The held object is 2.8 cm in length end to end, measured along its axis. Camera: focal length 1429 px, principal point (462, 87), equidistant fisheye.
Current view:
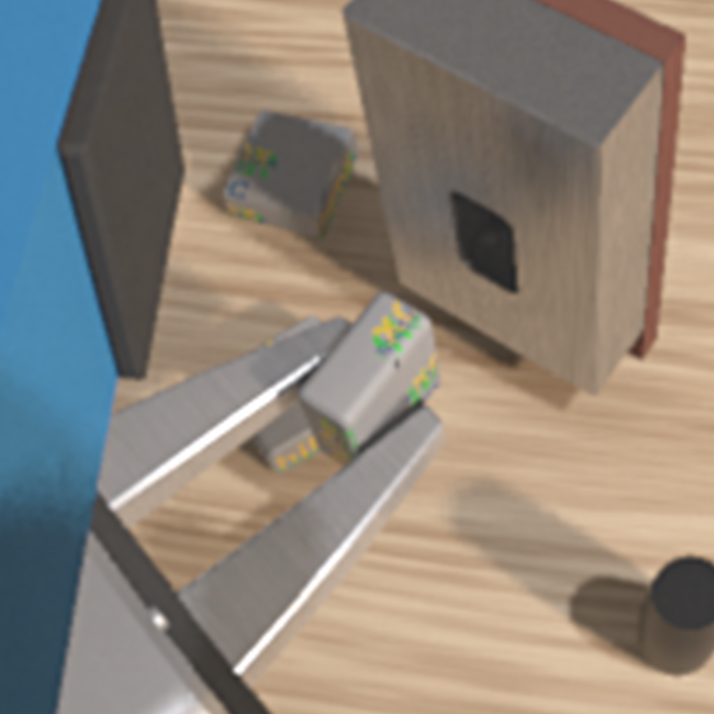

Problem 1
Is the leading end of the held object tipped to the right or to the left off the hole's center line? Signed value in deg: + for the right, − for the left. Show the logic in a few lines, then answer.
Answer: Leading end at (412, 336)
20 mm back along its center line: (355, 408)
If it were straight, that would be at (355, 408)
The difference has a component of 0.3 px to the right
At about 4.88 px/mm, that's 0.3 / 4.88 = 0.1 mm
Its rear end leans asin(0.1 / 20) = 0° that way
So: 0
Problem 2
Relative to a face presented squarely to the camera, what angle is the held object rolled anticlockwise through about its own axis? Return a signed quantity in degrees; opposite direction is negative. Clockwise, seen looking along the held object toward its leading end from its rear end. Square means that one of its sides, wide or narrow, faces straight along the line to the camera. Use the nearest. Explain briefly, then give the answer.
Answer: Across its leading end, its midline runs from (390, 322) to (435, 349)
Square to the camera, that would run from (390, 318) to (434, 353)
So it's rolled about 21° anticlockwise
So: 21
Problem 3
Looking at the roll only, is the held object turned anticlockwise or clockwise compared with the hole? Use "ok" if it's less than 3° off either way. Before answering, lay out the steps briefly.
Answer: Across its leading end, its midline runs from (390, 322) to (435, 349)
Matched to the hole, that would run from (390, 322) to (435, 349)
So it's rolled about 0°
So: ok
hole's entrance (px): (485, 244)
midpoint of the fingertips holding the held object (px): (395, 375)
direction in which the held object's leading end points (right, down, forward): [0.57, -0.68, 0.46]
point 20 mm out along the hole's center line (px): (431, 313)
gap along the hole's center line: 26.5 mm
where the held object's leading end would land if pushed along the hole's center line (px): (484, 244)
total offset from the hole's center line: 0.2 mm
